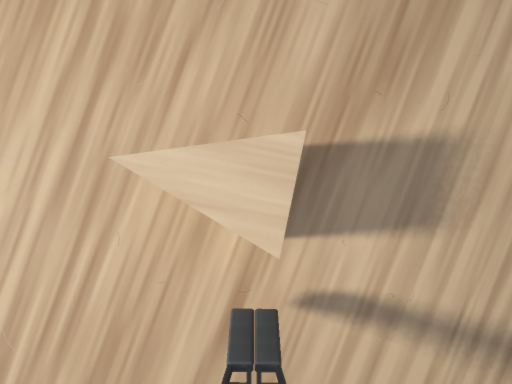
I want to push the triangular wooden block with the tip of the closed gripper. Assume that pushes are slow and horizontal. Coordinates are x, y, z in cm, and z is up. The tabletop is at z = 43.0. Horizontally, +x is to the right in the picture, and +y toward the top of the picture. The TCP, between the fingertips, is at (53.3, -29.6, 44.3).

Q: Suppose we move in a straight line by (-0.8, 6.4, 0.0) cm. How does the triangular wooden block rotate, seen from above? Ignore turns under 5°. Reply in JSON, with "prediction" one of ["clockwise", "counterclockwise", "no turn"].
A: {"prediction": "counterclockwise"}

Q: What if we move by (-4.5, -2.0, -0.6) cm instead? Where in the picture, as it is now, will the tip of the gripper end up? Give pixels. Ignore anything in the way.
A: (149, 351)

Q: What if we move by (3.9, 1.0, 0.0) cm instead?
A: (349, 288)

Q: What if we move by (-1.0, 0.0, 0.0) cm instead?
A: (229, 313)
